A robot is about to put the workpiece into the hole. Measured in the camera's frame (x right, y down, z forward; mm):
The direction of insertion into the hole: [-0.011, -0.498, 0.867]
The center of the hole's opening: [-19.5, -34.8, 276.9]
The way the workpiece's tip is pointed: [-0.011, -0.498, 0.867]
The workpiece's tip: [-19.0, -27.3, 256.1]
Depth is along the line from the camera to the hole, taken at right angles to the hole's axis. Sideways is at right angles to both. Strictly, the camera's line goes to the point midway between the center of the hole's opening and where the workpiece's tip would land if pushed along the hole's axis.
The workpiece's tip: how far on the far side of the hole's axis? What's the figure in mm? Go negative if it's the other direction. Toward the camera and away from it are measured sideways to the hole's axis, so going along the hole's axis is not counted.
-4
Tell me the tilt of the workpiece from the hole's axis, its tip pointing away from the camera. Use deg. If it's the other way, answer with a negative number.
0
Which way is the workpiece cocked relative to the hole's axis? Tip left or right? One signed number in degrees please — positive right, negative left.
0
